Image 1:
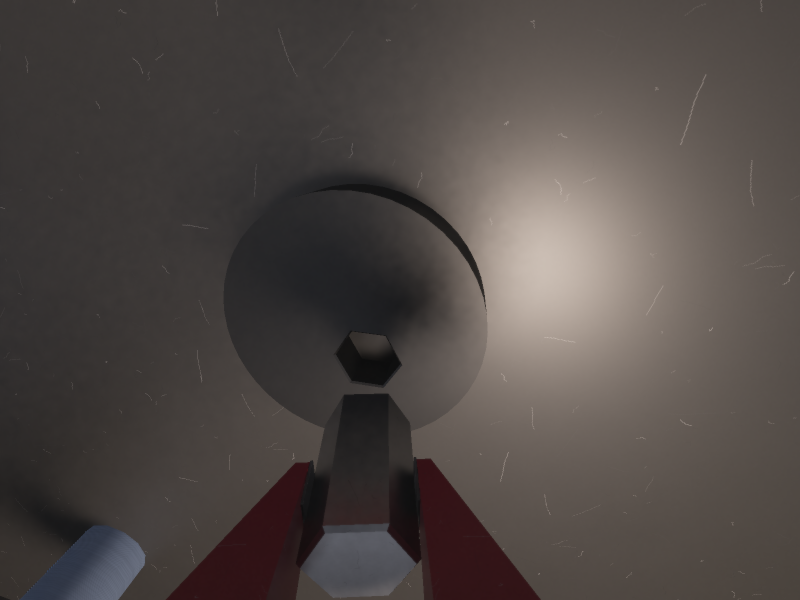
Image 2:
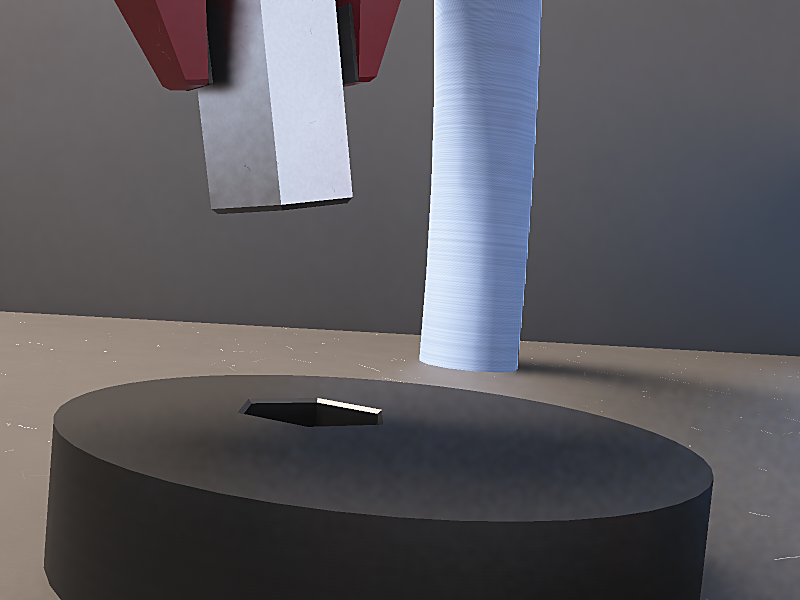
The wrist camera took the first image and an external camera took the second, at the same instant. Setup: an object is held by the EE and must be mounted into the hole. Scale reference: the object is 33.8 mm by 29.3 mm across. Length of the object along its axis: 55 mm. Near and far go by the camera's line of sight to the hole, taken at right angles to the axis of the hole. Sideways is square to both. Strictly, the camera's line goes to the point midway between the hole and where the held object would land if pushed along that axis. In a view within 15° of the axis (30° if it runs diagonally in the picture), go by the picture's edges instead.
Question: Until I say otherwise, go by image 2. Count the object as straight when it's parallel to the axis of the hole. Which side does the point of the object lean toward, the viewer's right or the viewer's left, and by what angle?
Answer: The viewer's right, 10.4°
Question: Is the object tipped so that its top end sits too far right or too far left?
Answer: left
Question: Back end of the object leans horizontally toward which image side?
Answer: Left
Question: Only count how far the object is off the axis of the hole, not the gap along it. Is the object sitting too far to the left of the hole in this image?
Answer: Yes
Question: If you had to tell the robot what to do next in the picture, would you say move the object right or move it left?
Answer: I'd say move it right.
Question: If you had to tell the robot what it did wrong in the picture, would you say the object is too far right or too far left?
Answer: I'd say it's too far left.
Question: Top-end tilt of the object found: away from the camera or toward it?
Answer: The top end is tilted 5.1° toward the camera.
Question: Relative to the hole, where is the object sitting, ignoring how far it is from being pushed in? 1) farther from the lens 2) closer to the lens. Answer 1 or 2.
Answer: 2
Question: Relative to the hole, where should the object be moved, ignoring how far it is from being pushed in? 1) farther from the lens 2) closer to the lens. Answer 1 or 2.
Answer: 1
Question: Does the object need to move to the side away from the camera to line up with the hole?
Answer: Yes
